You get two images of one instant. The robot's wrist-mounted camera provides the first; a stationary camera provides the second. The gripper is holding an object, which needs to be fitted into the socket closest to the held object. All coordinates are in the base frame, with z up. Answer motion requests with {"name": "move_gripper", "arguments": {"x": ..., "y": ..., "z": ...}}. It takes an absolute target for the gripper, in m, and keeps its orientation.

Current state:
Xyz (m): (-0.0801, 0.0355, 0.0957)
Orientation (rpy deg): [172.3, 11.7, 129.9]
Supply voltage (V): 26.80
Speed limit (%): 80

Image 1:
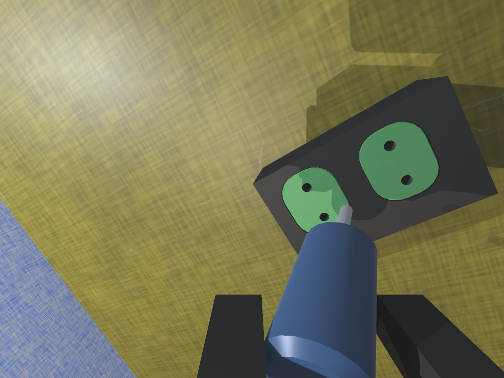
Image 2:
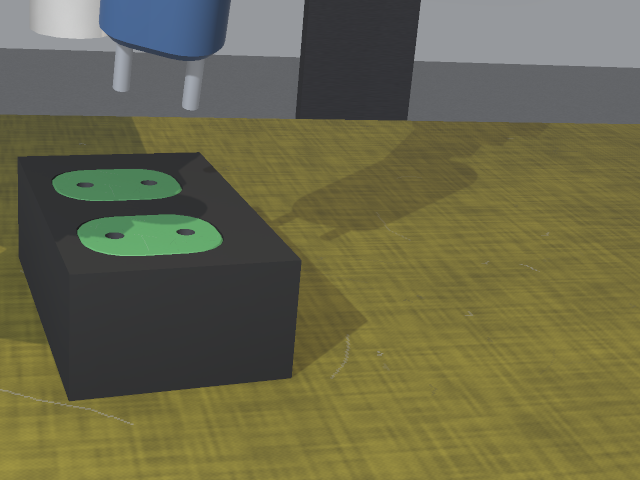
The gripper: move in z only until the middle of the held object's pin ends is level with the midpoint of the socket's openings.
{"name": "move_gripper", "arguments": {"x": -0.0801, "y": 0.0355, "z": 0.0619}}
